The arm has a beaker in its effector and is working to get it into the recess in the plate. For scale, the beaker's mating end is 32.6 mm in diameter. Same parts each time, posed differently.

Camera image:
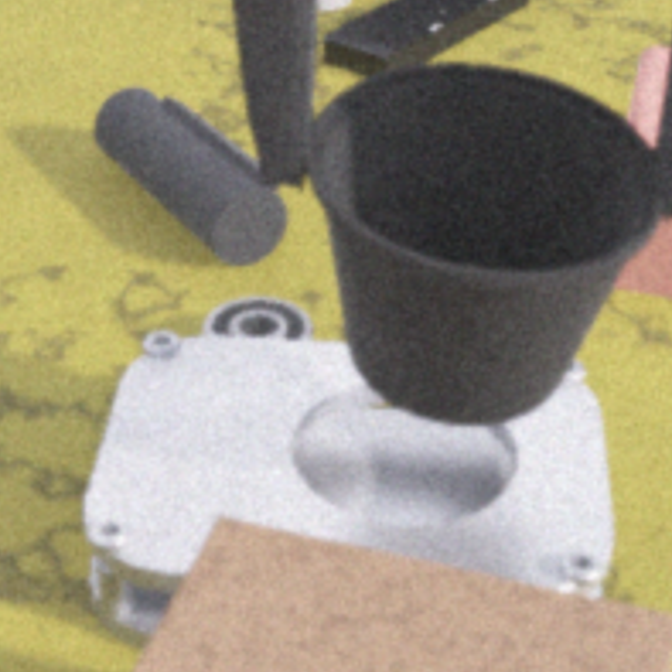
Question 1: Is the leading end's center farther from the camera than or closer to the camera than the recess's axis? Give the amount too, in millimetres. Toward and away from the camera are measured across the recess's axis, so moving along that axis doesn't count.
closer, 1 mm
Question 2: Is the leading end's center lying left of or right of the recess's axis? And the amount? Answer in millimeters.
right, 7 mm
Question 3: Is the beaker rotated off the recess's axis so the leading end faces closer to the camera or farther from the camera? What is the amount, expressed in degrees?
farther, 8 deg
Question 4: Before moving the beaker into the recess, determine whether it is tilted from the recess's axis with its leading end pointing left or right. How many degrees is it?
left, 3 deg
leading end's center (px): [457, 347]

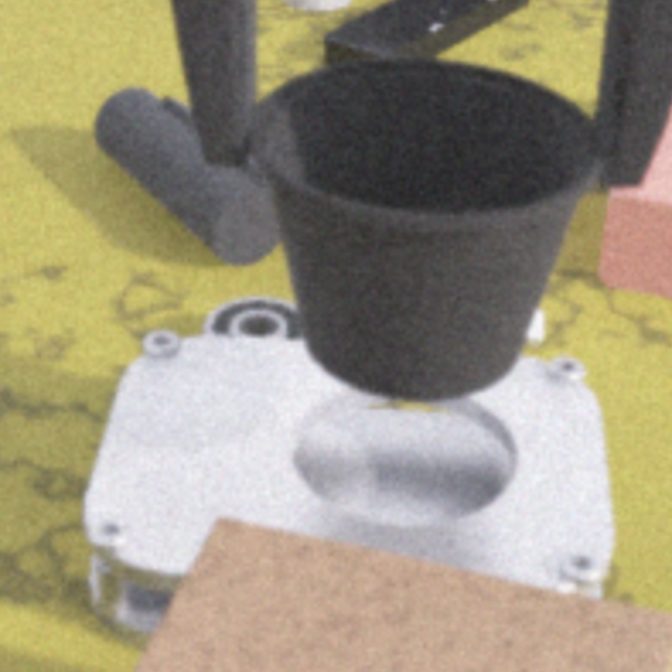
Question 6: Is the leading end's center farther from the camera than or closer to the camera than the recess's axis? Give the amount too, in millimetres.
0 mm
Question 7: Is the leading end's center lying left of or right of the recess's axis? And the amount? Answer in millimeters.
0 mm
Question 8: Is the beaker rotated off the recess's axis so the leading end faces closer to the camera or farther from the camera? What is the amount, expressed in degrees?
0 deg
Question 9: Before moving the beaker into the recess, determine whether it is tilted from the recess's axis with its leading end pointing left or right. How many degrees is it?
0 deg
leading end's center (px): [412, 336]

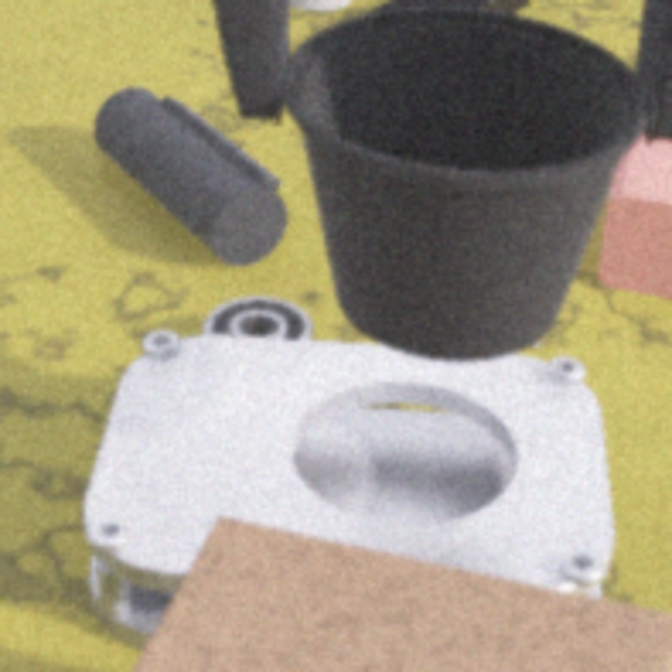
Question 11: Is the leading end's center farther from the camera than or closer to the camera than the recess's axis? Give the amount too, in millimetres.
closer, 1 mm
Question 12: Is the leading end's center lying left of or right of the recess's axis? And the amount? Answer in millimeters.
right, 5 mm
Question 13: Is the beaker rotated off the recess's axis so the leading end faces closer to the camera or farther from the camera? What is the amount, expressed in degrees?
farther, 2 deg
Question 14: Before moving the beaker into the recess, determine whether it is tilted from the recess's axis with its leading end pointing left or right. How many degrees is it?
0 deg
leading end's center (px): [448, 293]

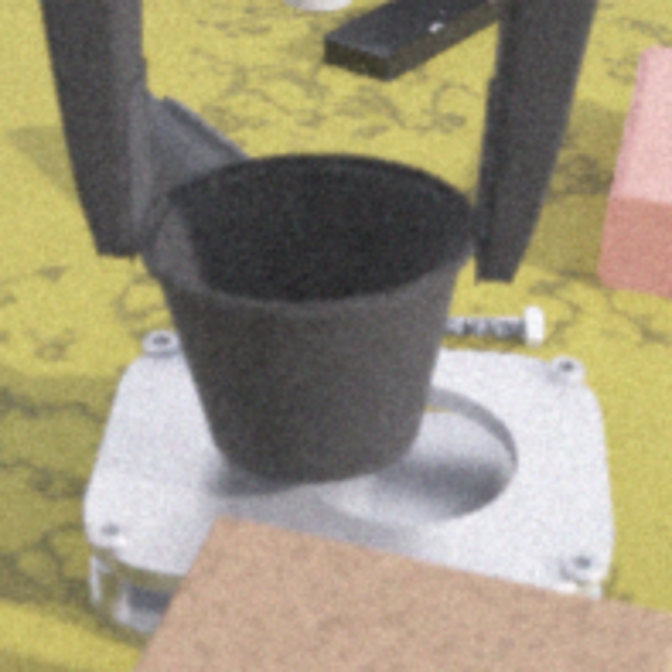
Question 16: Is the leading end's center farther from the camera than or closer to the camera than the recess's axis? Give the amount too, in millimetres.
closer, 1 mm
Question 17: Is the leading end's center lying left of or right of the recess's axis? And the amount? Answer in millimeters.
left, 14 mm
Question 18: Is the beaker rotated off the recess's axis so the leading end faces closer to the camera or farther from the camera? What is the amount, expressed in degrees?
closer, 3 deg
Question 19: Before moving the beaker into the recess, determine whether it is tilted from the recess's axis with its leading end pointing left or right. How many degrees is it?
right, 3 deg
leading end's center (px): [315, 421]

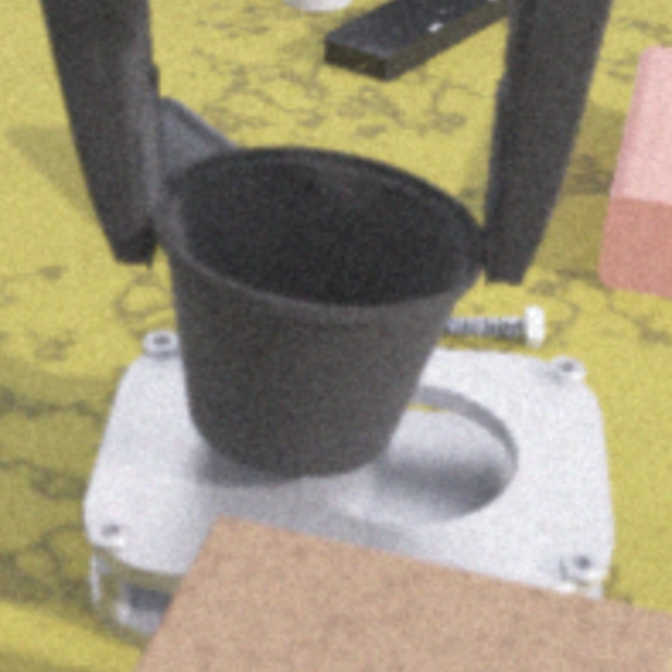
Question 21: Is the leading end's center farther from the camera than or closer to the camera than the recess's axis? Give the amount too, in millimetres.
farther, 2 mm
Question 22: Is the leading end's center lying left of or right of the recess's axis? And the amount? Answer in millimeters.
left, 18 mm
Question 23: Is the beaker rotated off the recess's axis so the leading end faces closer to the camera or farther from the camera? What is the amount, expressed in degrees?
closer, 2 deg
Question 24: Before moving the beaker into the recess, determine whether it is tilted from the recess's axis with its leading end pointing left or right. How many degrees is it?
left, 6 deg
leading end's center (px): [291, 412]

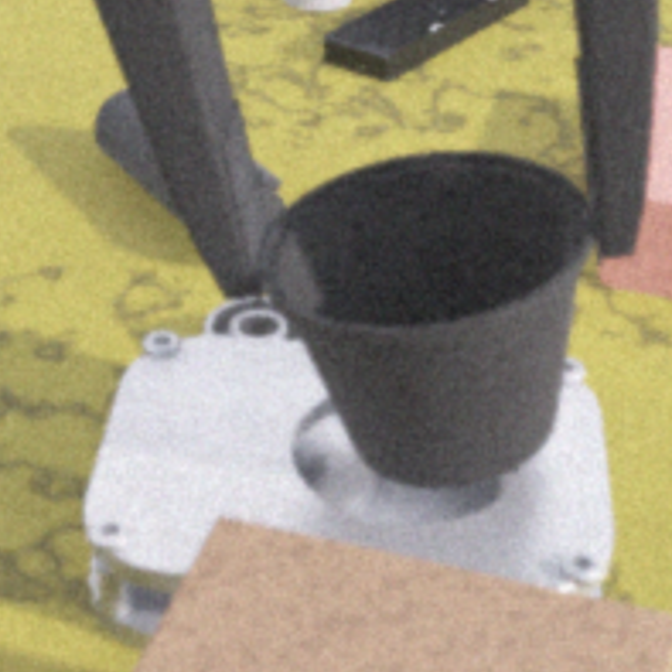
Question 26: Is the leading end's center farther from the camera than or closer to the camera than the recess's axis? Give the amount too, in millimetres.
farther, 3 mm
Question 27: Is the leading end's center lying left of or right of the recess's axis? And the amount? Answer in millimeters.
right, 7 mm
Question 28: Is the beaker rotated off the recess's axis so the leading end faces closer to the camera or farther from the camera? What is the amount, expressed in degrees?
farther, 2 deg
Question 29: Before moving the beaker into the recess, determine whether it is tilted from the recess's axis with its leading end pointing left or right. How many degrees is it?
right, 11 deg
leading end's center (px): [453, 419]

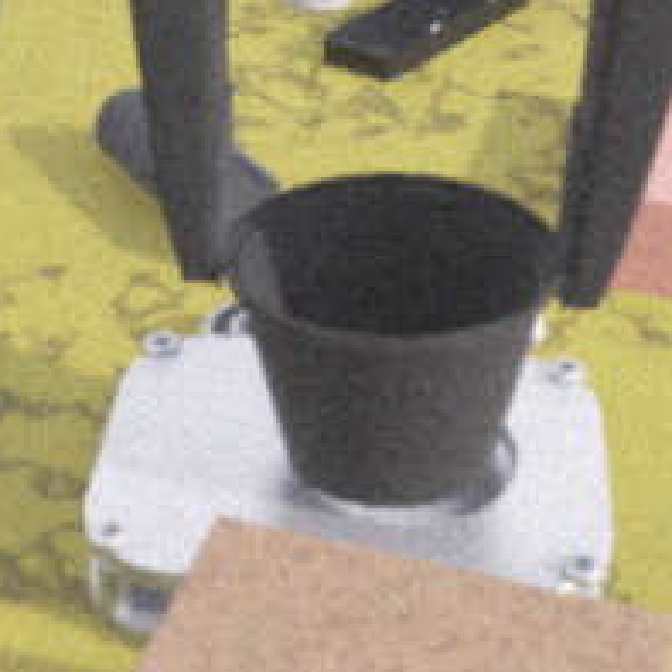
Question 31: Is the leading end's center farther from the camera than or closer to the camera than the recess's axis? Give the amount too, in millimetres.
closer, 2 mm
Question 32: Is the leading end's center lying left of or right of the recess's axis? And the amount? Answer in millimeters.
left, 2 mm
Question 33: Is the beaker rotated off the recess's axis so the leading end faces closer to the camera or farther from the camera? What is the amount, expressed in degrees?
closer, 1 deg
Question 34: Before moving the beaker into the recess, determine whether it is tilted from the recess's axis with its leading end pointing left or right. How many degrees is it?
right, 2 deg
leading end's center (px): [389, 442]

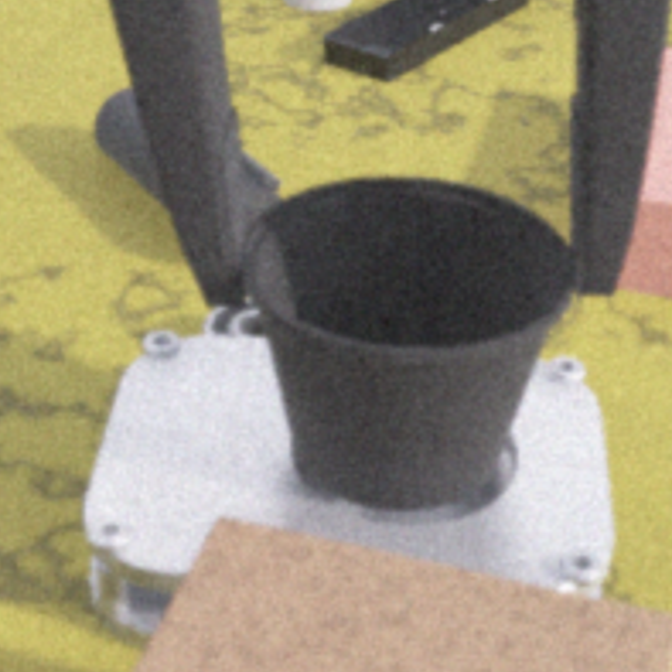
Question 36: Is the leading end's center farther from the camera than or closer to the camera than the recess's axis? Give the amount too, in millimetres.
farther, 1 mm
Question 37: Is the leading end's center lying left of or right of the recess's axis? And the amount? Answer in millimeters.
left, 1 mm
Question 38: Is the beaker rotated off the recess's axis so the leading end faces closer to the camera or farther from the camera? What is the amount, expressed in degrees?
0 deg
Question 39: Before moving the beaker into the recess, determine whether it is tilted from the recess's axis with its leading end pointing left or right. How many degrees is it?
0 deg
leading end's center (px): [396, 443]
